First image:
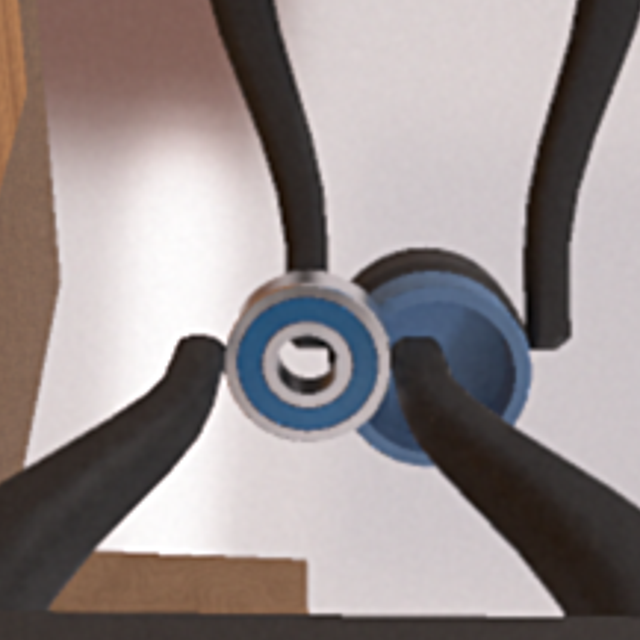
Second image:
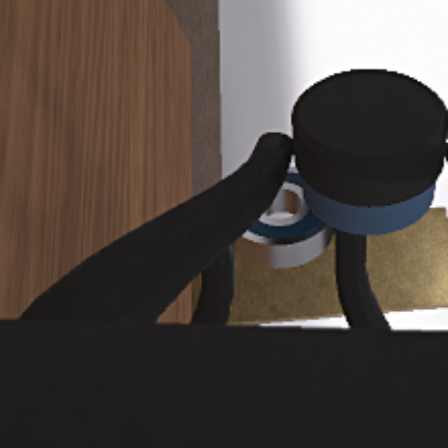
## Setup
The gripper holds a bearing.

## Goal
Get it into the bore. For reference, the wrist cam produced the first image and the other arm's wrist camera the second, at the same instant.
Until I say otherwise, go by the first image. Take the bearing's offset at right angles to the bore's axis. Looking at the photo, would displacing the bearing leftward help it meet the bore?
No
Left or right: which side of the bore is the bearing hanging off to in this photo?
left
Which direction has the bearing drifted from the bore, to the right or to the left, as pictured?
It has drifted to the left.
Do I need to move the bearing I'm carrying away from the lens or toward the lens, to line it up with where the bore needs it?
I need to move it away from the lens.
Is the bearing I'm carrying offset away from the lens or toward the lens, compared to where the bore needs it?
It's offset toward the lens.
